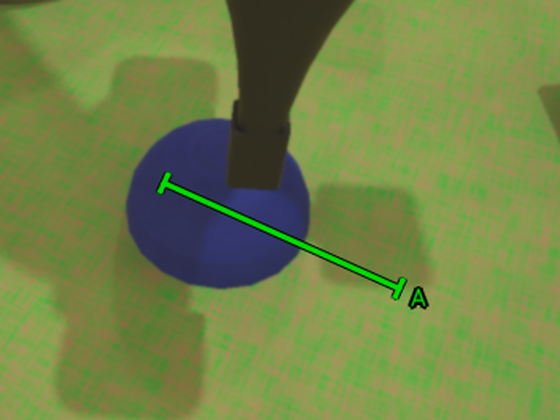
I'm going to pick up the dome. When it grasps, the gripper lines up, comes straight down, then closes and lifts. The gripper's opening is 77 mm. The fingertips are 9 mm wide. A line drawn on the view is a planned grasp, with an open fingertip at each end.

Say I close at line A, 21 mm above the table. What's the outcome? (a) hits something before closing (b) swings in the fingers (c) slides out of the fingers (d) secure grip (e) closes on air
a
